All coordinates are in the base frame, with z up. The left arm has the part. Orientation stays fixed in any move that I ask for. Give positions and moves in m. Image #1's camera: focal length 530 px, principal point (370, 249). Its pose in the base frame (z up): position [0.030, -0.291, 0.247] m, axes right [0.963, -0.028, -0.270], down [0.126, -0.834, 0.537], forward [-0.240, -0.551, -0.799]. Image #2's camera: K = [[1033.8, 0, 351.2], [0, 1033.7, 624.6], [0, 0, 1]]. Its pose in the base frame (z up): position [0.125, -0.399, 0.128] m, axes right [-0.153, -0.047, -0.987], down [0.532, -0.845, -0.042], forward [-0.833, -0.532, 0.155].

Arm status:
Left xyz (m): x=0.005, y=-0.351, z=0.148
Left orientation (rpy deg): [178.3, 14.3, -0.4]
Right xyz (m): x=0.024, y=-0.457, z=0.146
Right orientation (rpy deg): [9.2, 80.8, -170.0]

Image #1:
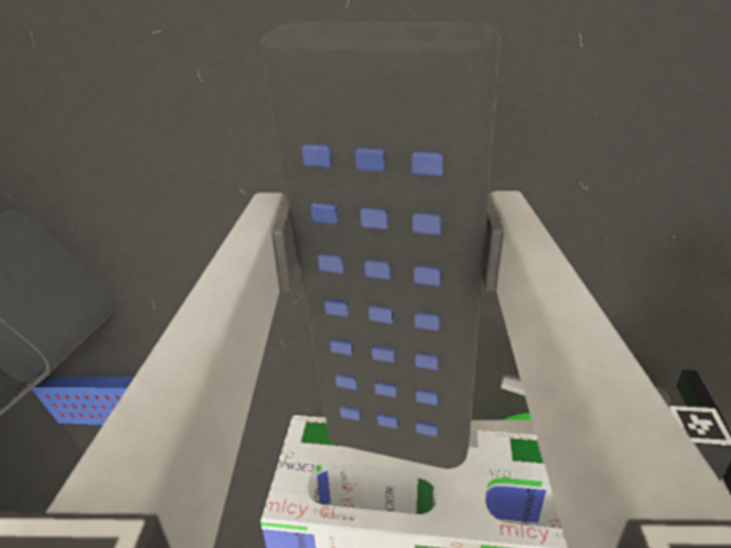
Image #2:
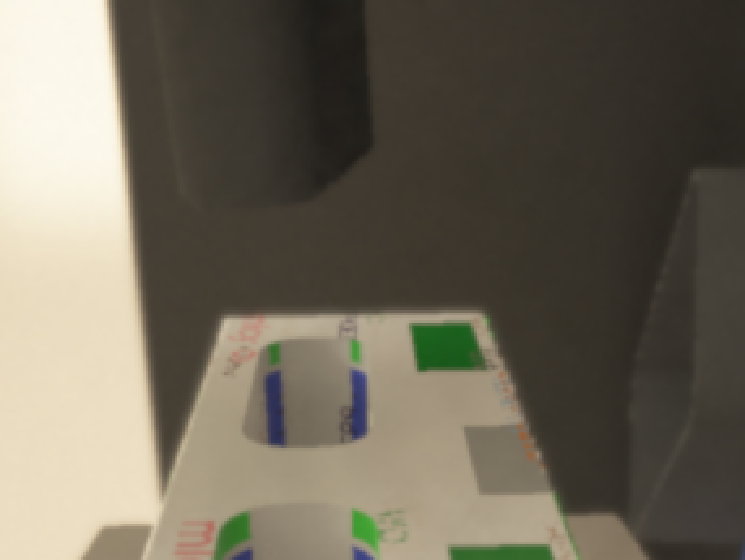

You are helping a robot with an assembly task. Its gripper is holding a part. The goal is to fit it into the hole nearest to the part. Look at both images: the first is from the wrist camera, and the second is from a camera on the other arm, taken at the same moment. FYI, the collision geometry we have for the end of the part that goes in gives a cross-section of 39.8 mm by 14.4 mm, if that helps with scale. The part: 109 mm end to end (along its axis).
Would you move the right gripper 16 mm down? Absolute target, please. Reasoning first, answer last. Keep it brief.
Now at x=0.024, y=-0.457, z=0.146
Move by x=0.000, y=0.000, z=-0.016
x: 0.024 + 0.000 = 0.024
y: -0.457 + 0.000 = -0.457
z: 0.146 - 0.016 = 0.130
So: x=0.024, y=-0.457, z=0.130
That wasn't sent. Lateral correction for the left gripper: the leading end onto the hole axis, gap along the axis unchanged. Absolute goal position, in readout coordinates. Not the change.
x=-0.003, y=-0.351, z=0.148
